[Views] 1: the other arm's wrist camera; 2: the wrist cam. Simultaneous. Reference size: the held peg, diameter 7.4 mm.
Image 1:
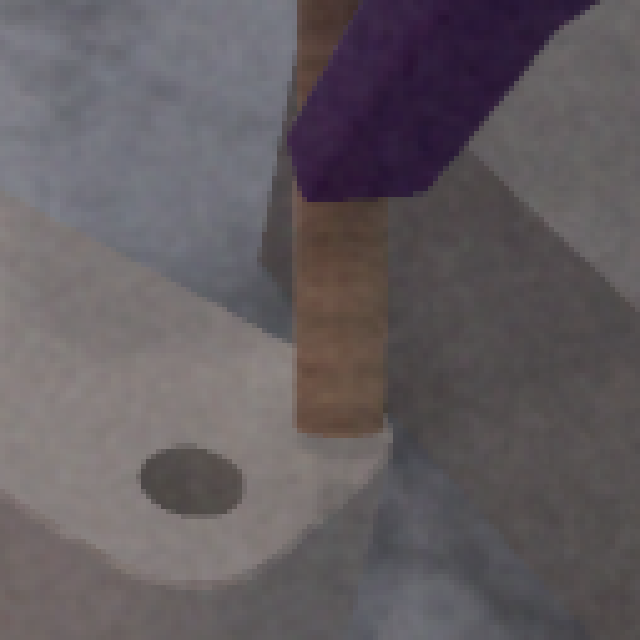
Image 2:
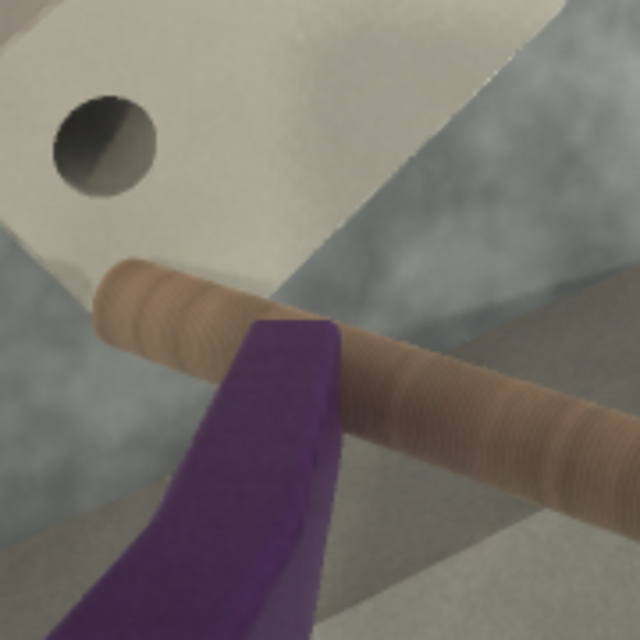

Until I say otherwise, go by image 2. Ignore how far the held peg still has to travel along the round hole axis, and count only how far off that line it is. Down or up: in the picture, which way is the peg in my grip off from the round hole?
down

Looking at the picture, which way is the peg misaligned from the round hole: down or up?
Down

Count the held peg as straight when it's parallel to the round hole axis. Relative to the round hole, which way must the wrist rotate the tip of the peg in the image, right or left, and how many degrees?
Right, 27 degrees

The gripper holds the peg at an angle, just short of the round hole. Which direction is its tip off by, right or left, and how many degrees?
Left, 27 degrees

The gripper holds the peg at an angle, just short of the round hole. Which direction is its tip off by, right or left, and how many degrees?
Left, 27 degrees
